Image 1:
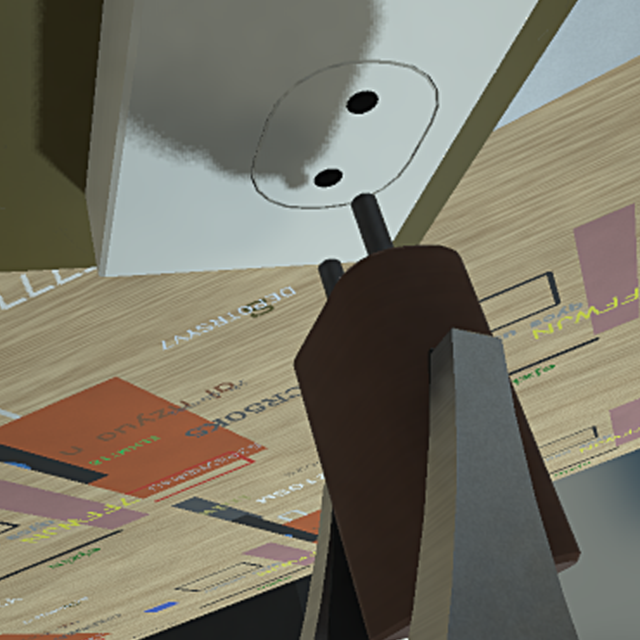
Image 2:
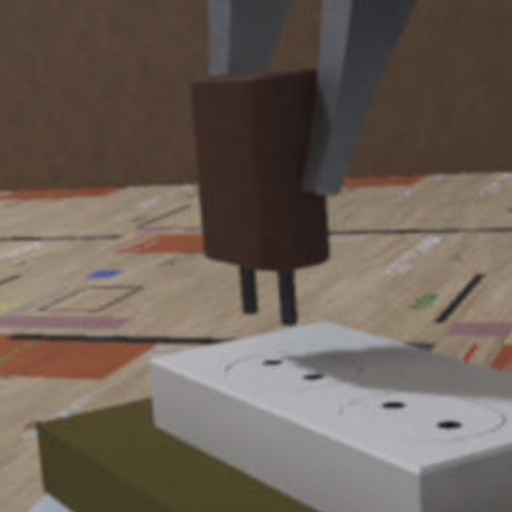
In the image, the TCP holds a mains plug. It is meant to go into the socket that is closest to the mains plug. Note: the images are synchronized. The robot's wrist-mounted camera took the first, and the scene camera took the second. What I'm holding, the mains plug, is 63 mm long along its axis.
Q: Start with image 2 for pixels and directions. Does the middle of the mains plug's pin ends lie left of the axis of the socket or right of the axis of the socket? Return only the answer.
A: left
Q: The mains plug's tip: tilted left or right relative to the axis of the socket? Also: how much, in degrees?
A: 0°
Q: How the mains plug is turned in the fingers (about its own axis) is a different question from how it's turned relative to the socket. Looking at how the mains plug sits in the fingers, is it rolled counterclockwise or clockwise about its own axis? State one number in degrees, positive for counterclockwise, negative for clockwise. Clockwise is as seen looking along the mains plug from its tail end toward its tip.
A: 0
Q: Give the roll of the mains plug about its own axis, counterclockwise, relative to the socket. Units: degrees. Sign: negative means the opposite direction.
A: 0
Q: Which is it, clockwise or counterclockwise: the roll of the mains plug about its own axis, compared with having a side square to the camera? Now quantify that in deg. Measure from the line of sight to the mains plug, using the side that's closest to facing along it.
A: counterclockwise, 31°
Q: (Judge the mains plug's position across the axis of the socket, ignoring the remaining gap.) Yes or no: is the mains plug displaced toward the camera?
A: No
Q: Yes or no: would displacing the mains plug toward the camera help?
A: Yes
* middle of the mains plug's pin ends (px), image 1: (344, 232)
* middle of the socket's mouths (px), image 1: (344, 142)
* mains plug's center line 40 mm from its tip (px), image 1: (417, 449)
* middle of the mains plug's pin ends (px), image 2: (269, 318)
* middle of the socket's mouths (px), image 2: (292, 369)
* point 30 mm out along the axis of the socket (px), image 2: (285, 255)
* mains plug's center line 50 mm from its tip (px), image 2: (255, 127)
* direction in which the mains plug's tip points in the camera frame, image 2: [0.11, 0.97, 0.23]
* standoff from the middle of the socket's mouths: 1.18 cm
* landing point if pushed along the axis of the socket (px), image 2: (272, 362)
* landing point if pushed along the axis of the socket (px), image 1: (326, 179)
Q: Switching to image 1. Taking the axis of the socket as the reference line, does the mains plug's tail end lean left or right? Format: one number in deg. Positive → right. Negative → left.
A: 0
